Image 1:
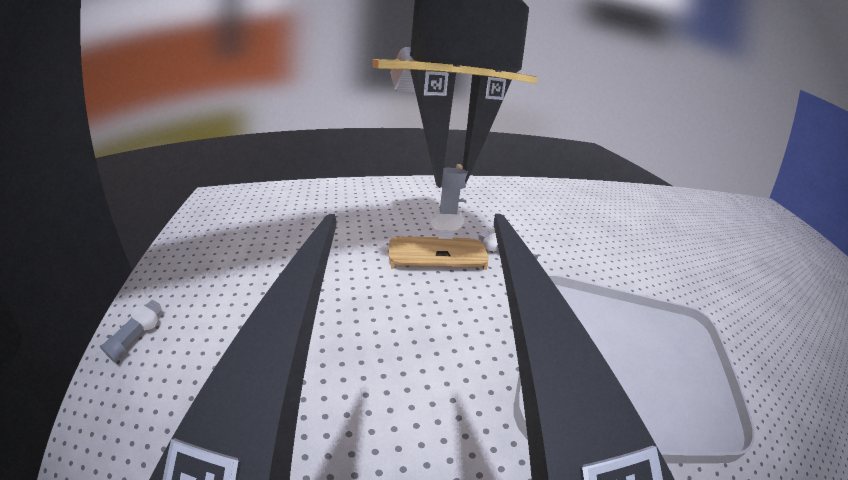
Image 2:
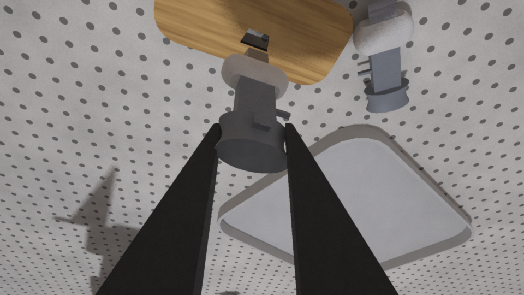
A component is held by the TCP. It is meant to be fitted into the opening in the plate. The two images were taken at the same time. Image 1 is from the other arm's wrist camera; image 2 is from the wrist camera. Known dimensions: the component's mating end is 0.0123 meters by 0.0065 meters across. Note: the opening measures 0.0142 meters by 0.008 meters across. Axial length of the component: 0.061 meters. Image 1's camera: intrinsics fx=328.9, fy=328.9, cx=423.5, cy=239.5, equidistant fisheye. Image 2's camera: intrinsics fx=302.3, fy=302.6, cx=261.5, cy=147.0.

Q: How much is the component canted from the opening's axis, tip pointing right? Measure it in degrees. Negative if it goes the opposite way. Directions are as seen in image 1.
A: -0.1
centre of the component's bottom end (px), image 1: (444,237)
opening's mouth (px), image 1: (442,253)
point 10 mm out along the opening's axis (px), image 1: (444,244)
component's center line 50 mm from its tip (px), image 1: (452,183)
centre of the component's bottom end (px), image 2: (255,56)
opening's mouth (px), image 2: (256,39)
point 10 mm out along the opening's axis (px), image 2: (256,49)
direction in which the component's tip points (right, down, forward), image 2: [0.00, -0.70, 0.71]
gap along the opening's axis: 16.9 mm
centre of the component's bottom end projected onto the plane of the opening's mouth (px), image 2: (256,39)
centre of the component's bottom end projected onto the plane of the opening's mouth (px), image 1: (442,253)
